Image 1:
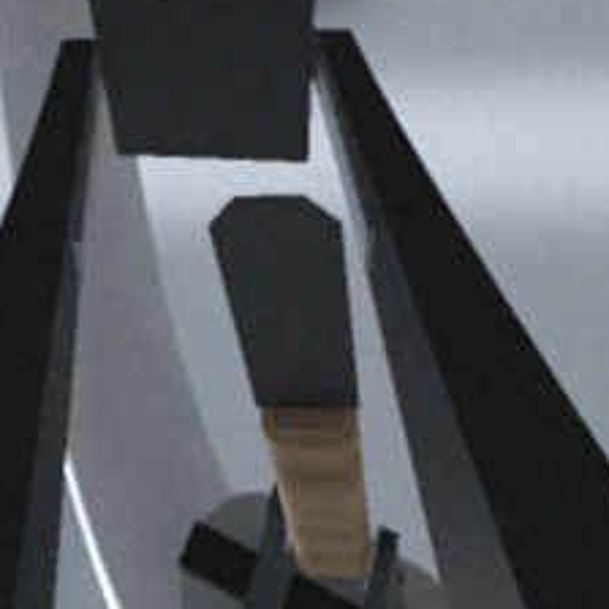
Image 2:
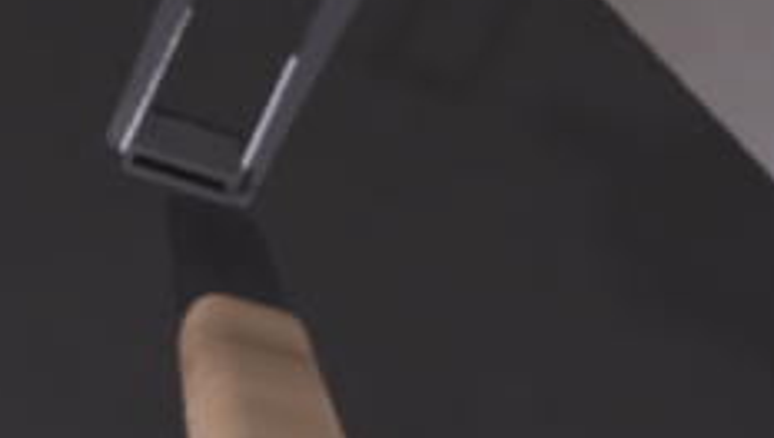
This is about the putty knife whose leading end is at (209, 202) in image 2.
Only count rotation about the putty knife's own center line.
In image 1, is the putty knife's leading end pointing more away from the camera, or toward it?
toward
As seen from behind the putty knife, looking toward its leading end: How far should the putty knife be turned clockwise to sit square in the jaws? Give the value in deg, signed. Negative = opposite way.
-21
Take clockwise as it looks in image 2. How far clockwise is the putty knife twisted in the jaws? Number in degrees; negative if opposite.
21
